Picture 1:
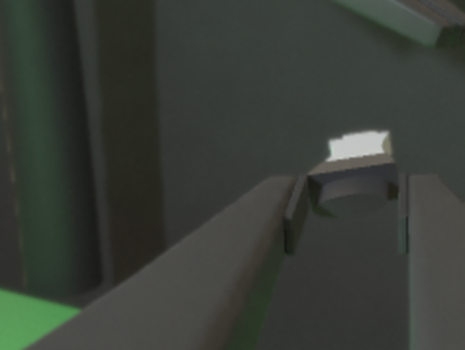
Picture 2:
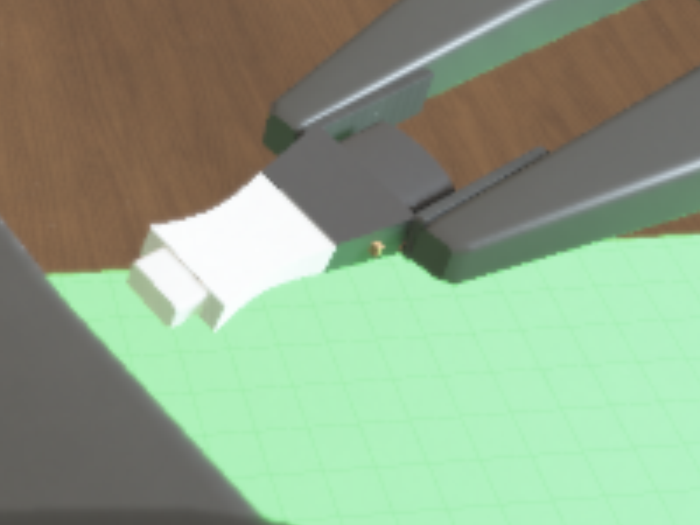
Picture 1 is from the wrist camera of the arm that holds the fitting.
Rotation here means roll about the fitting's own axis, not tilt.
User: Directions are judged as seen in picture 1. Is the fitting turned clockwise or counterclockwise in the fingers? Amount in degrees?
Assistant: 8° counterclockwise
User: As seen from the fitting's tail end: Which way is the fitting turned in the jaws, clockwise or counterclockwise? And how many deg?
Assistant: 8° counterclockwise
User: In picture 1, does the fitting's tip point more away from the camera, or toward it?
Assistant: away
